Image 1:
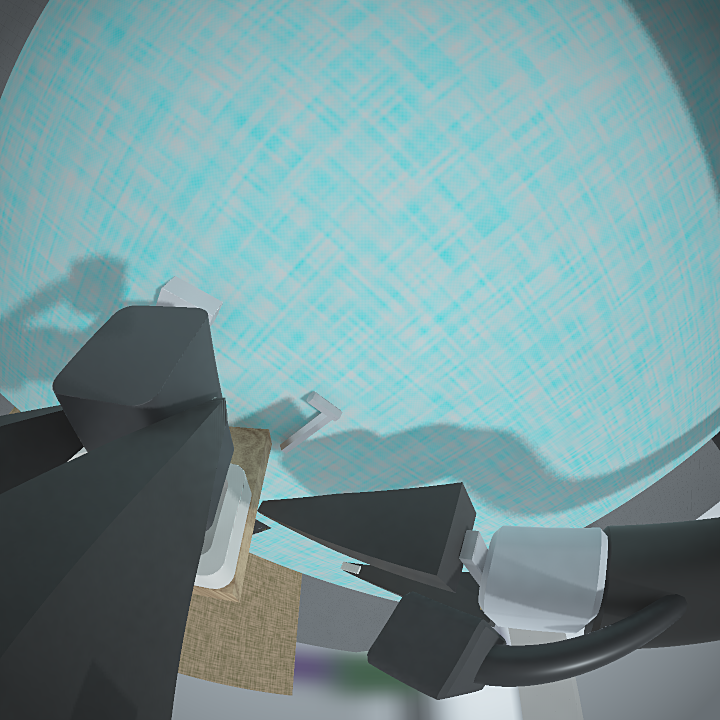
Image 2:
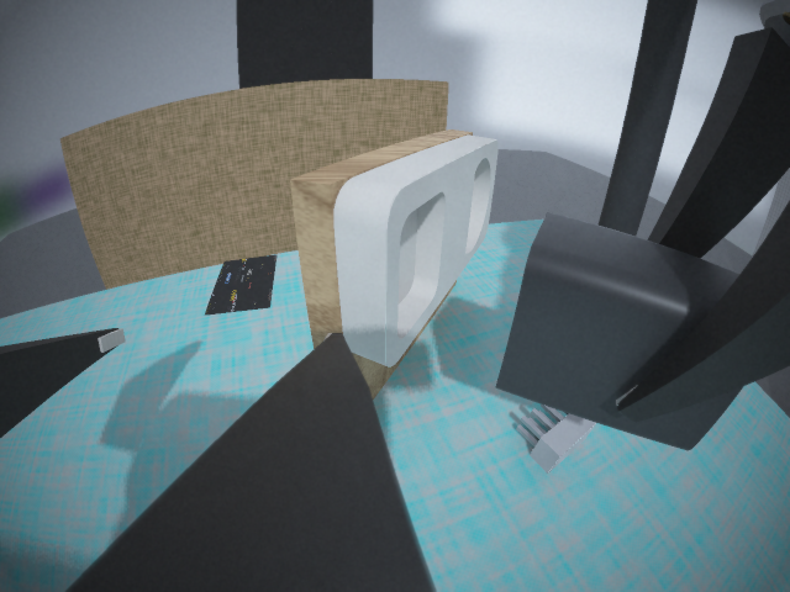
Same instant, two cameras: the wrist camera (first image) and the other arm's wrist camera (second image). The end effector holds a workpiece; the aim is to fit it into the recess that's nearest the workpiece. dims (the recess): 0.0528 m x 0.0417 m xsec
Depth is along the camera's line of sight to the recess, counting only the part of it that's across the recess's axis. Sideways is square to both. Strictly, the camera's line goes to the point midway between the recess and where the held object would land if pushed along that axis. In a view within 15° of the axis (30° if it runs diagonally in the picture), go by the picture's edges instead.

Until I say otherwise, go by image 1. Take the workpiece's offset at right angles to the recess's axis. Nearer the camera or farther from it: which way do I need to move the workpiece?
Farther from it.

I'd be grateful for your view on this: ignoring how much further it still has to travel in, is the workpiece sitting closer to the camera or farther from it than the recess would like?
closer

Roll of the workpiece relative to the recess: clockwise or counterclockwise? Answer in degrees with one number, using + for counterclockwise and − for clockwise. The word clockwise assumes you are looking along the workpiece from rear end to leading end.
0

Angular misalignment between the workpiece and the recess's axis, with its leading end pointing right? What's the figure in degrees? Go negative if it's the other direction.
-1

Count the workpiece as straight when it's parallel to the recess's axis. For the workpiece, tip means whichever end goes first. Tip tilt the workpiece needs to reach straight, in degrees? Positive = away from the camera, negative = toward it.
-3°

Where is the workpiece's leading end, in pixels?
(182, 478)

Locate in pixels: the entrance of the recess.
(185, 509)

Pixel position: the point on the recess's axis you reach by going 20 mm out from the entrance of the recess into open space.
(173, 488)

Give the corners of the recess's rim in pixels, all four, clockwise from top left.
(168, 468), (230, 476), (208, 557), (138, 542)

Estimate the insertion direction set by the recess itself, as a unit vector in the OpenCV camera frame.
[-0.04, 0.82, 0.57]

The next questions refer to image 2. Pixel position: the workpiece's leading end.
(525, 300)

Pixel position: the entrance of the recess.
(422, 265)

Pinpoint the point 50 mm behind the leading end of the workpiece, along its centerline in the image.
(668, 345)

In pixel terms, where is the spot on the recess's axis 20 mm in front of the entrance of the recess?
(471, 278)

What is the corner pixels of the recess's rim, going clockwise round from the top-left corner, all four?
(400, 220), (446, 187), (436, 294), (397, 346)

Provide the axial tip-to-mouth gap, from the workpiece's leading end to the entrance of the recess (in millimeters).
42 mm

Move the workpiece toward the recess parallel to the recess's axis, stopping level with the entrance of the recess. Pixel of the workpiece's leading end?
(406, 266)

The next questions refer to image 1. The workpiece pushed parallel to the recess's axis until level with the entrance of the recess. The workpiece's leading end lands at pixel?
(207, 524)
